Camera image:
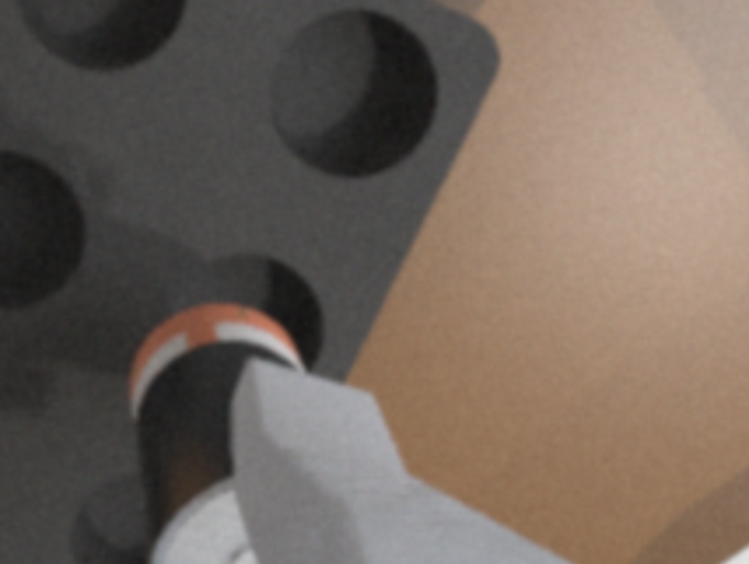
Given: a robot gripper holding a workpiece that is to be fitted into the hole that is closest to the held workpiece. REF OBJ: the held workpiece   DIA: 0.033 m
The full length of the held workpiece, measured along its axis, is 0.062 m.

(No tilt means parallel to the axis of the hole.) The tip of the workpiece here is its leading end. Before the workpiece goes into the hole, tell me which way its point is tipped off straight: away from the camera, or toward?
Toward
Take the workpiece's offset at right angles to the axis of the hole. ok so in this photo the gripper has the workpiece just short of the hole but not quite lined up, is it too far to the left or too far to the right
too far to the left
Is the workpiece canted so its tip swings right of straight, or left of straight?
Left
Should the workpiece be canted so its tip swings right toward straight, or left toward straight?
Right
